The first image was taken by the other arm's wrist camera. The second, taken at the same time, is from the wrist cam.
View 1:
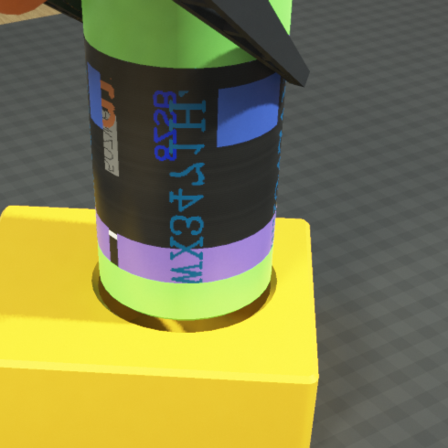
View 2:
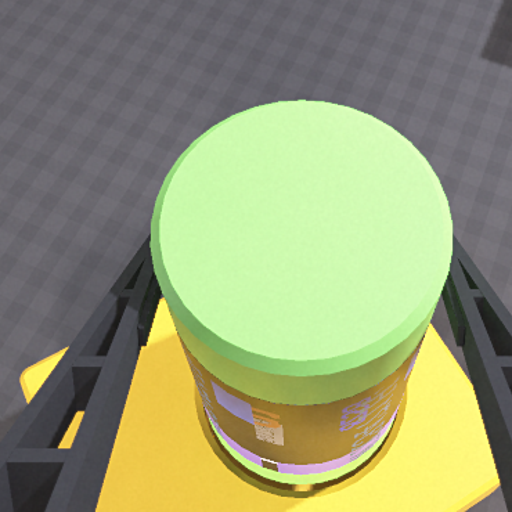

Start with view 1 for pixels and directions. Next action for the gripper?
It's lined up and straight, so slide it straight in.
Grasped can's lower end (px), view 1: (185, 273)
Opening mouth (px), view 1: (184, 276)
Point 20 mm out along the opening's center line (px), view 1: (184, 224)
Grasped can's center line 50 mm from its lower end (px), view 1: (186, 132)
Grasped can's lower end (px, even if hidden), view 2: (301, 378)
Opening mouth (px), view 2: (300, 380)
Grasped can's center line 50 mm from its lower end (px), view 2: (301, 315)
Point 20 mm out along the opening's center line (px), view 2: (301, 358)
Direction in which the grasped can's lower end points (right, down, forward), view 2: [0.00, 0.58, 0.81]
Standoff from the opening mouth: 1.2 mm
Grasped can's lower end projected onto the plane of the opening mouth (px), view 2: (301, 379)
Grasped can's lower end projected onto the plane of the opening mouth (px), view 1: (185, 276)
